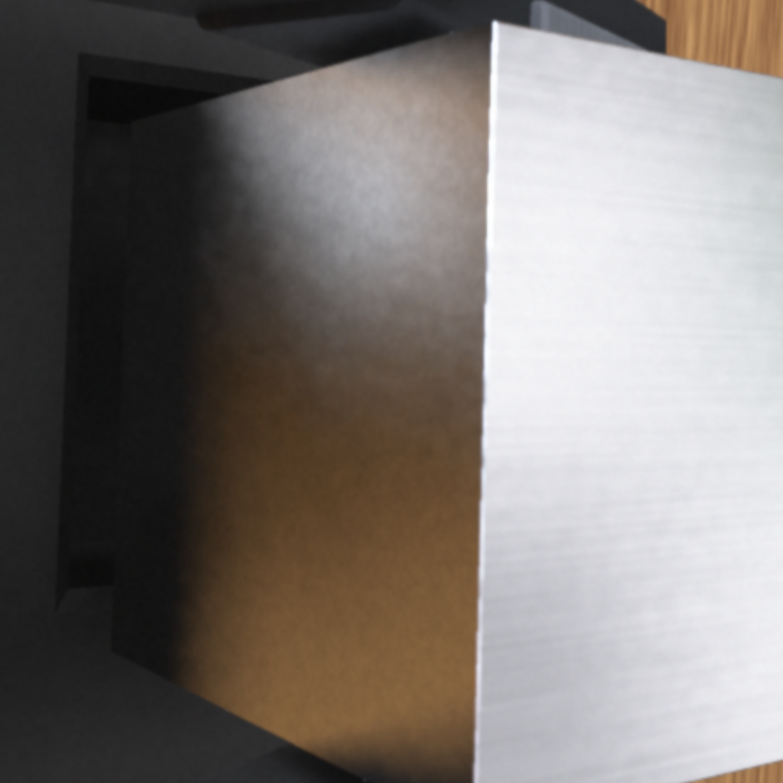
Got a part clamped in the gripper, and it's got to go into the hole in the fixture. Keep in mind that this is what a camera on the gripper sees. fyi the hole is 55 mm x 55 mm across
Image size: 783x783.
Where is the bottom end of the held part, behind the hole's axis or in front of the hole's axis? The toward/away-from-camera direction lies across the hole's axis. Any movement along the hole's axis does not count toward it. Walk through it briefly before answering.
Leading end at (348, 384), hole at (313, 335)
Gap along the axis ≈ 7.7 mm
Pushed straight in, it lands at (315, 381)
Its miss has a component of 4.6 px away from the viewer
Scale that way ≈ 7.45 px/mm
Offset = 4.6 / 7.45 = 0.6 mm
Final answer: Behind
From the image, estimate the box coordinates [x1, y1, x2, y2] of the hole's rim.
[74, 73, 504, 592]
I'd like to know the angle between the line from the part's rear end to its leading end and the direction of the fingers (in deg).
66 degrees
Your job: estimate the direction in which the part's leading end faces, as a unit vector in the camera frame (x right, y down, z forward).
[-0.61, 0.03, 0.79]
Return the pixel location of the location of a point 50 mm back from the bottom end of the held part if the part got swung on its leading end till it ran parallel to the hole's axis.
(651, 407)
